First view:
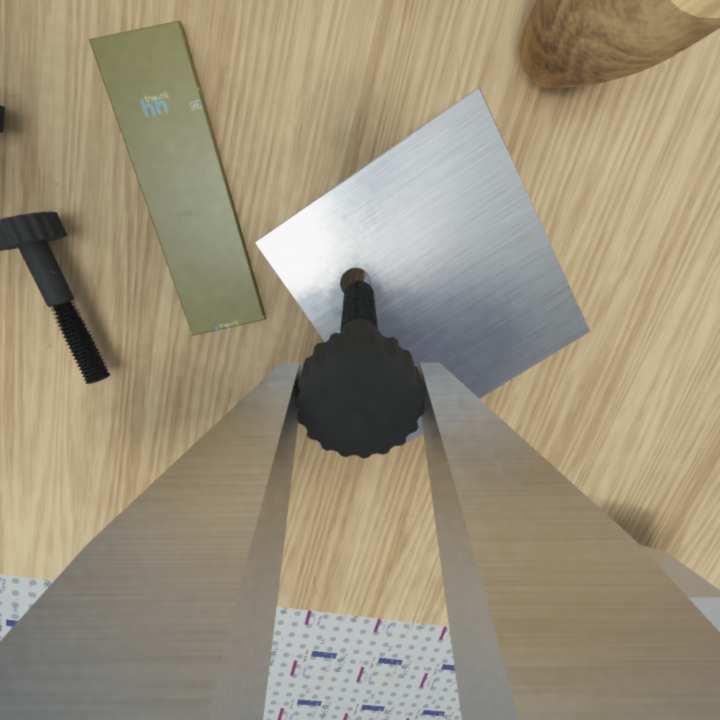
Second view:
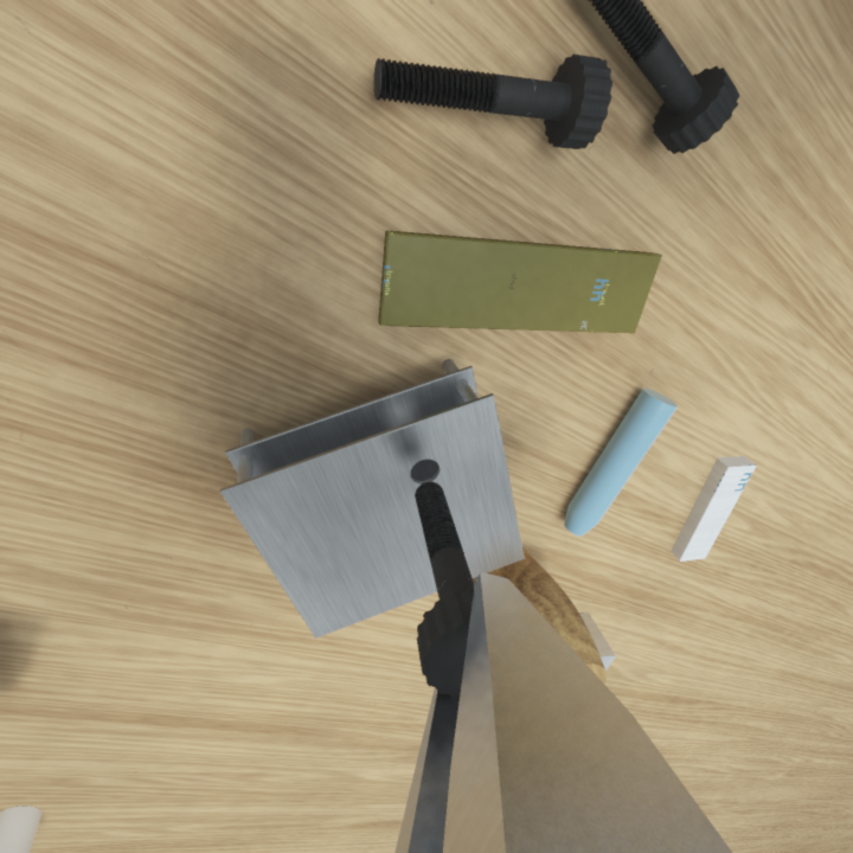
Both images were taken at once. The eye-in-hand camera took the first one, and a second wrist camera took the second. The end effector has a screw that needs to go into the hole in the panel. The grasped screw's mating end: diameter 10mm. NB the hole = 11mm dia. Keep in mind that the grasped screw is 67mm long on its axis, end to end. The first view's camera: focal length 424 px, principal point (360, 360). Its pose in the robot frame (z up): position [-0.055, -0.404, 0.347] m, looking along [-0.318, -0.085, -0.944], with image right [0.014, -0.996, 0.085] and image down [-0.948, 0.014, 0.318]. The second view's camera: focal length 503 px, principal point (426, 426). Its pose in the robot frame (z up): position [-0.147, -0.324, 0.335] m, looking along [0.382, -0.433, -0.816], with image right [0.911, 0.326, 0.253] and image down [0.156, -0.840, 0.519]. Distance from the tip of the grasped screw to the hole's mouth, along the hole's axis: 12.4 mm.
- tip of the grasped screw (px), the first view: (359, 294)
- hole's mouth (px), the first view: (355, 283)
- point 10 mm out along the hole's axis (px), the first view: (357, 287)
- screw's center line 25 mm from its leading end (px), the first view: (359, 323)
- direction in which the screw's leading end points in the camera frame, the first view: [0.00, -0.45, 0.90]
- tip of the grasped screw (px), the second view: (429, 493)
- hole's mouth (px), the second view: (425, 471)
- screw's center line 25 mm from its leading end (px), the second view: (442, 540)
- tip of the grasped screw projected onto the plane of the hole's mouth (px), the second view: (420, 471)
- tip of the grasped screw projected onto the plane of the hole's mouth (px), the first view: (356, 288)

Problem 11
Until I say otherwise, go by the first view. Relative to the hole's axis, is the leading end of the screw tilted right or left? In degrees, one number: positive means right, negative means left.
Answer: 5

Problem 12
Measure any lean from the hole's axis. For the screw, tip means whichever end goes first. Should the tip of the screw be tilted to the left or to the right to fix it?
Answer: The tip should be tilted to the left.

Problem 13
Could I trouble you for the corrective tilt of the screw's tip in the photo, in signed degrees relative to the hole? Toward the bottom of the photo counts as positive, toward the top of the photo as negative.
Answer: +8°

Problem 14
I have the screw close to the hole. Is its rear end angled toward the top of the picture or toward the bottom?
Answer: Bottom

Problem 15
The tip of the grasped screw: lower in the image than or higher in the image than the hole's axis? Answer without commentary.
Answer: lower

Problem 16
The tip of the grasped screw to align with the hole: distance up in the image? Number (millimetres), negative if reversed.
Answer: 2
